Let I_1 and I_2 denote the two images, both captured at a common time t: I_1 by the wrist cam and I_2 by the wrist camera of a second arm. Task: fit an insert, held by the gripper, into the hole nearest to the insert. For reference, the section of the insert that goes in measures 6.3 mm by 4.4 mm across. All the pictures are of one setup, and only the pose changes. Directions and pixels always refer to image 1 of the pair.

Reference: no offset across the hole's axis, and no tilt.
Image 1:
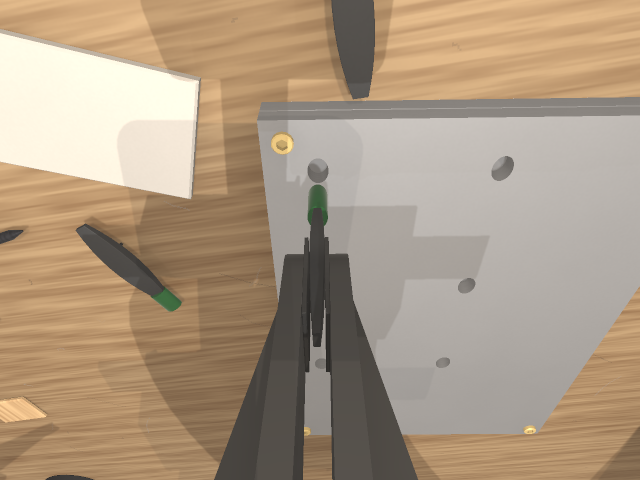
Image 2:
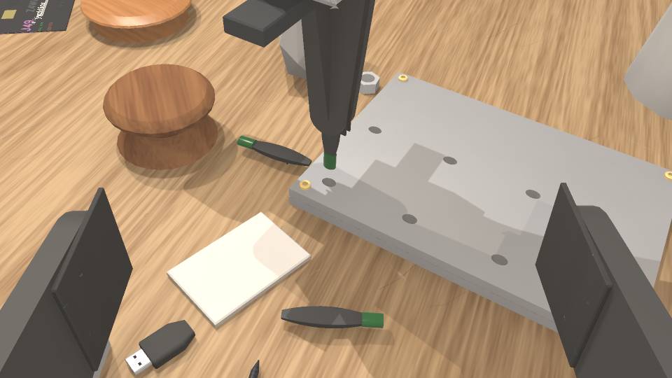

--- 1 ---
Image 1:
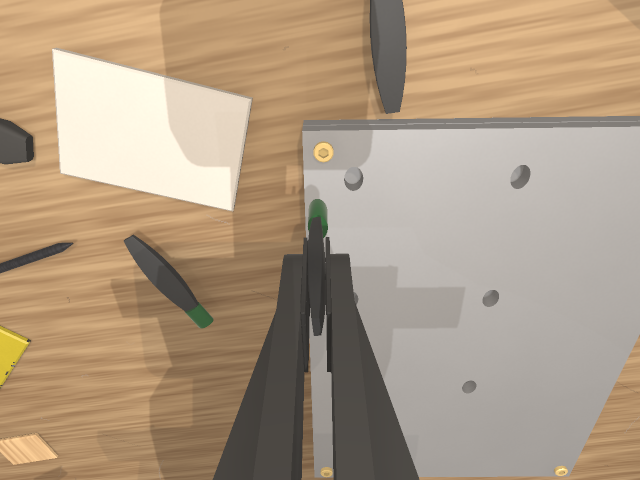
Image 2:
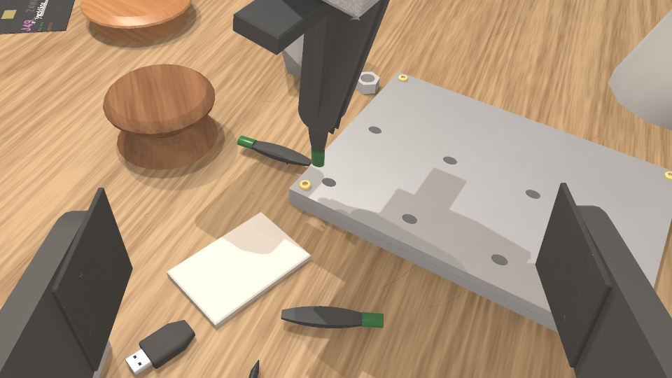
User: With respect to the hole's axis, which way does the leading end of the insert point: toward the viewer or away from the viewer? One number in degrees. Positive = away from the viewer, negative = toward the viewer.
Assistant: 0

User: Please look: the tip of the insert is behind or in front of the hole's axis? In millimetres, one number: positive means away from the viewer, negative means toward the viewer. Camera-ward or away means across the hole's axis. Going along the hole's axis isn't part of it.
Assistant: -1.2

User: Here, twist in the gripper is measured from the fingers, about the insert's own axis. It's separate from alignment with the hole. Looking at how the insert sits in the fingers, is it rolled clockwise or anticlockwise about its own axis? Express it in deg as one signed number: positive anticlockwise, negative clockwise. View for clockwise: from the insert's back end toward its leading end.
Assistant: 5

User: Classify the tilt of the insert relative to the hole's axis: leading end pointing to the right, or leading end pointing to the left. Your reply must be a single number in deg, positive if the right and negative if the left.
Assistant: 0

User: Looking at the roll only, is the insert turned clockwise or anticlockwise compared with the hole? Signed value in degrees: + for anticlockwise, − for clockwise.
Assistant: 5

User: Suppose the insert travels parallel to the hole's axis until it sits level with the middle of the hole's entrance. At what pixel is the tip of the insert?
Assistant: (318, 177)

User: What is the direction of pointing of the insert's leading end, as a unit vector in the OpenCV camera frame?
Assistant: [0.00, -0.51, 0.86]

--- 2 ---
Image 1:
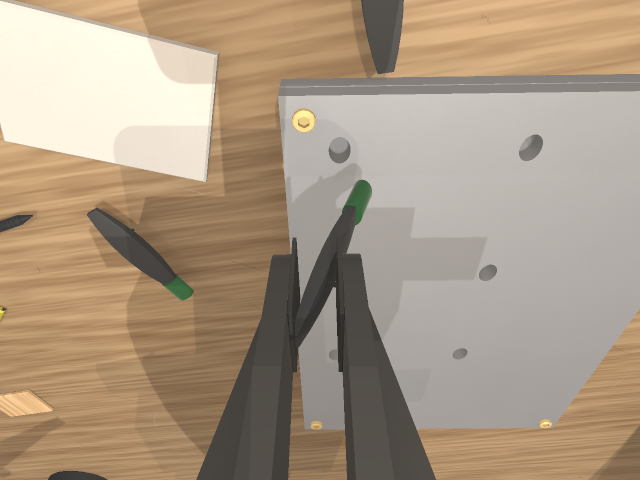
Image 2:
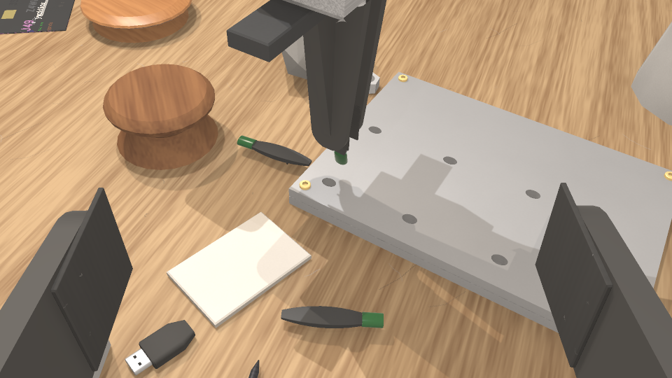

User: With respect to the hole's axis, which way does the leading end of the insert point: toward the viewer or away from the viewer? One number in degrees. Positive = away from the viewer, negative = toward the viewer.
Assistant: -3

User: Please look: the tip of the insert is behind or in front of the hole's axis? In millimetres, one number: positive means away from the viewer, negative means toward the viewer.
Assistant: 3.9

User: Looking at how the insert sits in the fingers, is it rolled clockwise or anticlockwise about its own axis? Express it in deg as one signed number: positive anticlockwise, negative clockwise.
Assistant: 1

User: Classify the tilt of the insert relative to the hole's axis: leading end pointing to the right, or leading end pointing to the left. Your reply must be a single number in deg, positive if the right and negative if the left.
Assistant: 21

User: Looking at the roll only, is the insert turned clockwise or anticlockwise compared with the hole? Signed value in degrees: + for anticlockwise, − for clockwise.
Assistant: 0

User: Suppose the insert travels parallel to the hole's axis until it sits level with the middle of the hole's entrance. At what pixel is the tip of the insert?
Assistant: (359, 162)

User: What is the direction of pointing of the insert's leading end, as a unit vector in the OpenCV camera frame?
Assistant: [0.34, -0.69, 0.64]

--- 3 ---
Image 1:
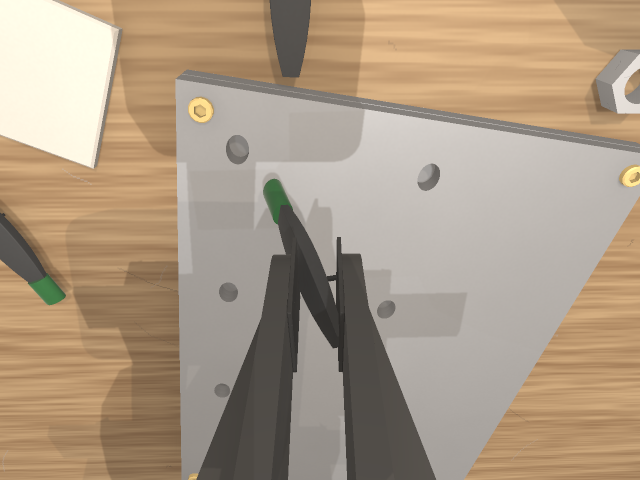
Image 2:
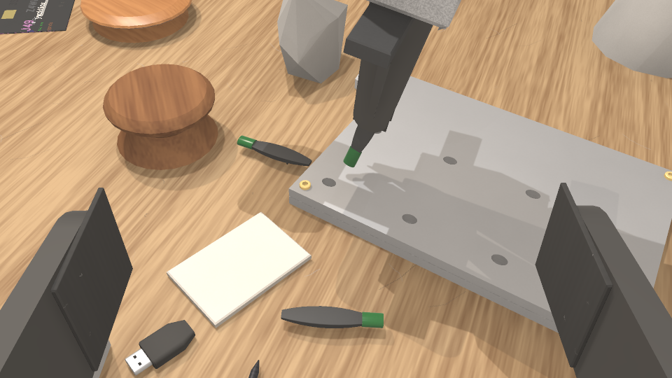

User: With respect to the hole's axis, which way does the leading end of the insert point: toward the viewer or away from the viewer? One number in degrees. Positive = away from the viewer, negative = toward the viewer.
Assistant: -9

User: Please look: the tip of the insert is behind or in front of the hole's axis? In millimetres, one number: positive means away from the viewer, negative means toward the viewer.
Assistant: 3.7

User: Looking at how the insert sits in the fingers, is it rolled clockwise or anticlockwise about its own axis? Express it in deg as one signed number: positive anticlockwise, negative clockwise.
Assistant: -12

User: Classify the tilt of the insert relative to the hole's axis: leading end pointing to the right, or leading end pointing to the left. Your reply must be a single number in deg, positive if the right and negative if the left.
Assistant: -22

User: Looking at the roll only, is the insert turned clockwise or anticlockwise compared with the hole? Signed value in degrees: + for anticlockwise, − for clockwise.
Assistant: 1

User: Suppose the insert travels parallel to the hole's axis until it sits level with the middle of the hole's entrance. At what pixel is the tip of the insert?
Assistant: (274, 175)

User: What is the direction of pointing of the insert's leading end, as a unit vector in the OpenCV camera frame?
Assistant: [-0.34, -0.70, 0.63]
